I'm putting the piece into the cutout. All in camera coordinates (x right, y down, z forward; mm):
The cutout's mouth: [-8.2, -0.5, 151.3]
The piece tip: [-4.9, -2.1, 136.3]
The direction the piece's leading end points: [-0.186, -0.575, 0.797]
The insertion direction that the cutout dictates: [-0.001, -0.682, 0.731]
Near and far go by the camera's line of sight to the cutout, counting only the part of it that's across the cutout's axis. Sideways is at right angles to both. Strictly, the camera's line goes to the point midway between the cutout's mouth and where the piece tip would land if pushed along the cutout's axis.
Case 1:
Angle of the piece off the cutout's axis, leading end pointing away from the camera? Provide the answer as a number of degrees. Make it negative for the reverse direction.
8
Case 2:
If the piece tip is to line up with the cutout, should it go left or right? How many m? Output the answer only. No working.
0.0025 m left
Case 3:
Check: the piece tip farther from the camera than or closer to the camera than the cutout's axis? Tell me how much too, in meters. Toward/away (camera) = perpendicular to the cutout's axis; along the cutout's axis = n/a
0.0116 m closer
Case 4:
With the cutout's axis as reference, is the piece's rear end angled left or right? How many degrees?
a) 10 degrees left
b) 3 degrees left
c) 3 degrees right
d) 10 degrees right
d
